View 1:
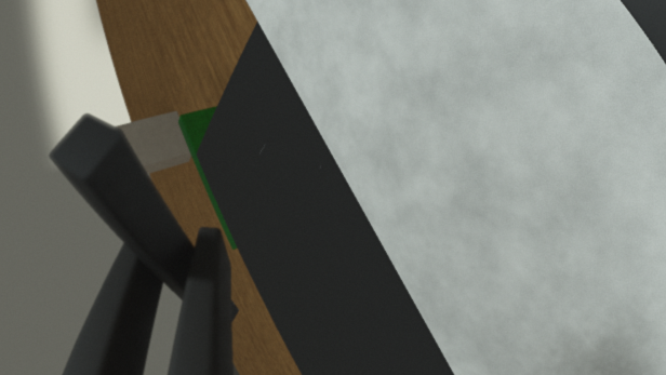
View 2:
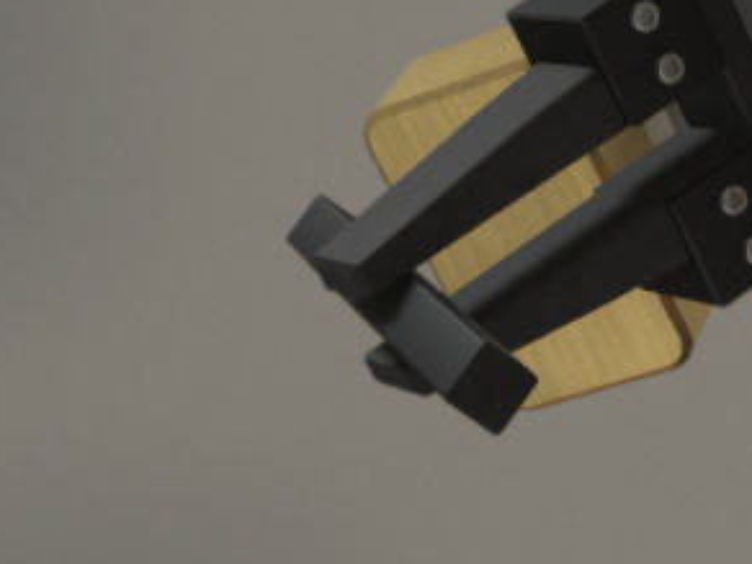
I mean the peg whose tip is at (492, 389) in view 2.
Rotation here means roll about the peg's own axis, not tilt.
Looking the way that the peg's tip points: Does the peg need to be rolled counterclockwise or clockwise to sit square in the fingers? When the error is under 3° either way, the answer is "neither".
counterclockwise
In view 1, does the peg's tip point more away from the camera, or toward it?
away
